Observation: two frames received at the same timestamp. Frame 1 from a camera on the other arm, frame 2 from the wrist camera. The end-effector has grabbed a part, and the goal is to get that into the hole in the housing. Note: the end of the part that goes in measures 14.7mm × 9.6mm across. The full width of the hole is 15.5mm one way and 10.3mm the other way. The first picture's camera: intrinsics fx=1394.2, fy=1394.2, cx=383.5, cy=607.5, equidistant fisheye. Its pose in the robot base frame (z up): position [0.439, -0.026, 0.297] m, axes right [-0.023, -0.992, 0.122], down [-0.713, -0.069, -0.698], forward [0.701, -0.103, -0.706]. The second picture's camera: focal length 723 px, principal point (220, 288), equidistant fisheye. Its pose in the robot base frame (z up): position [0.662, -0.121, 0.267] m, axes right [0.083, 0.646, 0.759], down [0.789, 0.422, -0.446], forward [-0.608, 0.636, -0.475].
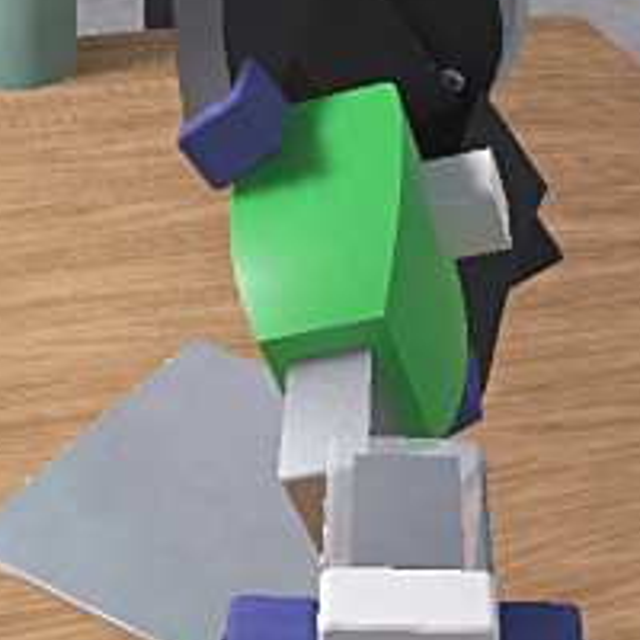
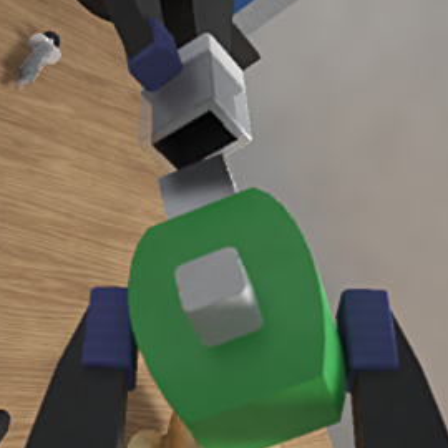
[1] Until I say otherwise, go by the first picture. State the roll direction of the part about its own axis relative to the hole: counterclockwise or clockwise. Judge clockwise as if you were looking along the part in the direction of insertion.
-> Clockwise

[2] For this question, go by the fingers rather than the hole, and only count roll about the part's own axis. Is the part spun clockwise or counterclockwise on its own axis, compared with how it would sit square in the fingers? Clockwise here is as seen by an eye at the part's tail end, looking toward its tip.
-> Counterclockwise

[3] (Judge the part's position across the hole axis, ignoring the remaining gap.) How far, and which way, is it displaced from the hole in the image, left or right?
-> 6.2 mm left

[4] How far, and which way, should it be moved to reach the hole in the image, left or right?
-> 6.2 mm right

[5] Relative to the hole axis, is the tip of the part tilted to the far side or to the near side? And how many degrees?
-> Far side, 10 degrees

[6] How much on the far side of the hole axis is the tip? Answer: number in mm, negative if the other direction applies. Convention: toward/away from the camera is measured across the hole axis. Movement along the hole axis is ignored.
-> 4.0

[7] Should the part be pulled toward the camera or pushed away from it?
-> pulled

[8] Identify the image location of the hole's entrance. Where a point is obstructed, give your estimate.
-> (403, 514)

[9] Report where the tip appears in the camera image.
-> (344, 516)

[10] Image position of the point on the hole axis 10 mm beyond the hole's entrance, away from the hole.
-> (403, 453)

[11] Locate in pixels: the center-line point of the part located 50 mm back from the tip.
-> (357, 218)

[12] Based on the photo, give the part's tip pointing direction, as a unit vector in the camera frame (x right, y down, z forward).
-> [-0.02, 0.82, -0.58]

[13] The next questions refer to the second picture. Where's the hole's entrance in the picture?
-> (194, 142)

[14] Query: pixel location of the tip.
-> (196, 180)

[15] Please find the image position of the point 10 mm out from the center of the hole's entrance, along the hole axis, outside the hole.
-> (196, 173)

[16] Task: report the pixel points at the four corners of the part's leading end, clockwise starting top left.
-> (159, 177), (220, 153), (233, 184), (174, 207)

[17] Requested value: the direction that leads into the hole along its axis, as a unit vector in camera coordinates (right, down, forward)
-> [-0.06, -0.78, 0.62]

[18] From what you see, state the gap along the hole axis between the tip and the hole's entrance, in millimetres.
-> 4.2 mm

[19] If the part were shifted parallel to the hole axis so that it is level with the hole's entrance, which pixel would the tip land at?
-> (196, 167)

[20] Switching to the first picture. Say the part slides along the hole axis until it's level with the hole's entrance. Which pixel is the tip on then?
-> (342, 543)

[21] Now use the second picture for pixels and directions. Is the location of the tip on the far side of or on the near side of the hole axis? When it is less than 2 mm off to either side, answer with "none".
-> Far side

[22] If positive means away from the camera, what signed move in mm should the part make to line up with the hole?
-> -7.4 mm
